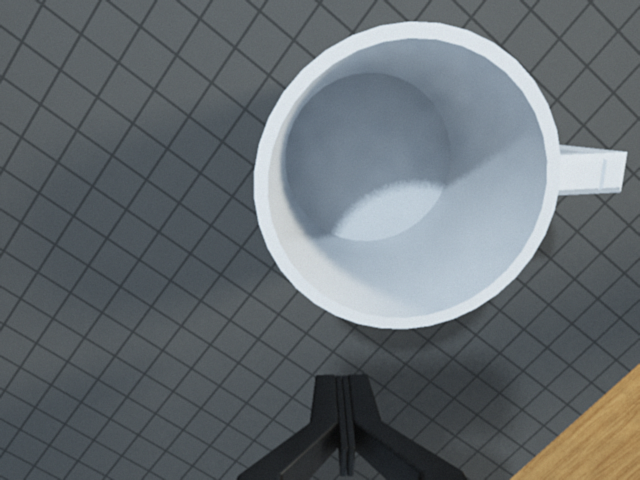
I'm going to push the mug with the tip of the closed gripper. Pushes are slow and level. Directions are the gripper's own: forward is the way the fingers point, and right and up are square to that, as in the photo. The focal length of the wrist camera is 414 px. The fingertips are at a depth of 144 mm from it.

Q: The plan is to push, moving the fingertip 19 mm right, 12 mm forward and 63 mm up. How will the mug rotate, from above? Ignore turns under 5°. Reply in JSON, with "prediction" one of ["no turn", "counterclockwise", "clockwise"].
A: {"prediction": "no turn"}
